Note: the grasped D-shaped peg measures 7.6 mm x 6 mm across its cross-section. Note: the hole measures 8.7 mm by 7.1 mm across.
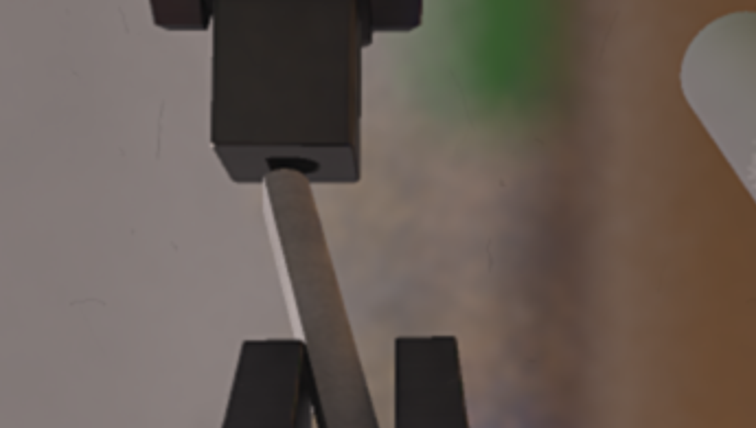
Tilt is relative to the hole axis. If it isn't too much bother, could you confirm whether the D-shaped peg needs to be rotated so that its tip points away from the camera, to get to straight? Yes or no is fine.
No
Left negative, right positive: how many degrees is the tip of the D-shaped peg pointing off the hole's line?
-12°
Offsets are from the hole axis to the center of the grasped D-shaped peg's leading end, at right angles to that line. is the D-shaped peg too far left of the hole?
yes
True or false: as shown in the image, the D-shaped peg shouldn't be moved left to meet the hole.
True
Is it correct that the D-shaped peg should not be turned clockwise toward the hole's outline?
Yes
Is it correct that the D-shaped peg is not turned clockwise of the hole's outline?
No
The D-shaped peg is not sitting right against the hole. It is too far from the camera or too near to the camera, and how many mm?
Too near to the camera, by 7.3 mm.
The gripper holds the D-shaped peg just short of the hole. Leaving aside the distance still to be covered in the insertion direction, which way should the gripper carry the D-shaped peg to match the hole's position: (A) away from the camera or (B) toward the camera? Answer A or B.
A
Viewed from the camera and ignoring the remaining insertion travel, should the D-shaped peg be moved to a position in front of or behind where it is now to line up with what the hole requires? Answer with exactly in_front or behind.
behind
